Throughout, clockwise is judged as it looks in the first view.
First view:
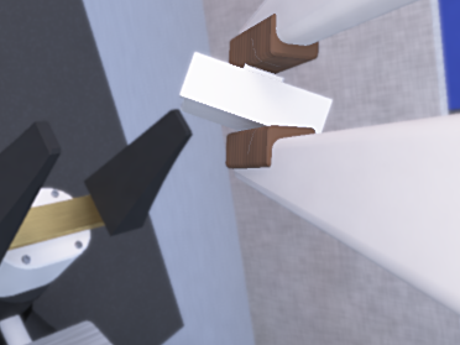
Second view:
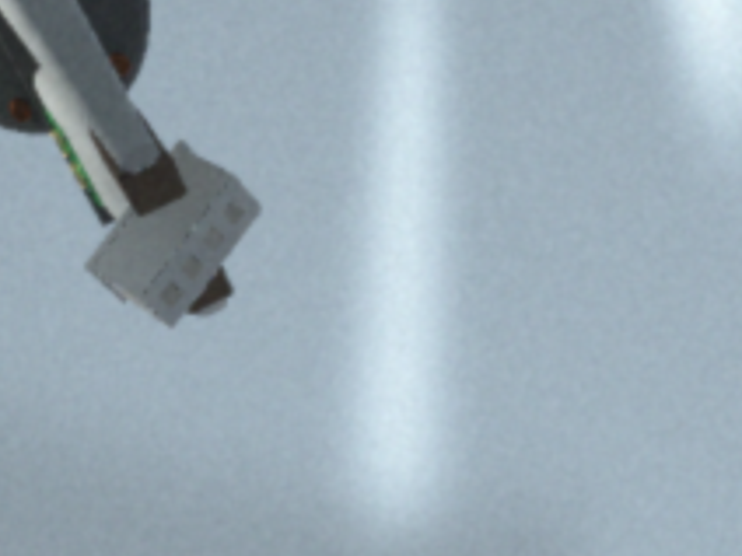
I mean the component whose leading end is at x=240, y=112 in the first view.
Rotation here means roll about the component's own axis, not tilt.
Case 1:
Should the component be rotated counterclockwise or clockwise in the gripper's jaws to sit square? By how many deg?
counterclockwise, 17°
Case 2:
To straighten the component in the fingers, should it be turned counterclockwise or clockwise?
counterclockwise
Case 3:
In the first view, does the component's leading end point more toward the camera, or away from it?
away
